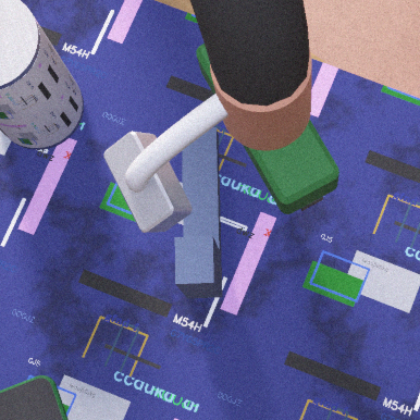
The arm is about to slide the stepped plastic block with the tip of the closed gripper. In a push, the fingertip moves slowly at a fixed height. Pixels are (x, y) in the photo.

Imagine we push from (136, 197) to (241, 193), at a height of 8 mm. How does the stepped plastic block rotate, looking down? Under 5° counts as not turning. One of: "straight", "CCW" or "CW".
CW
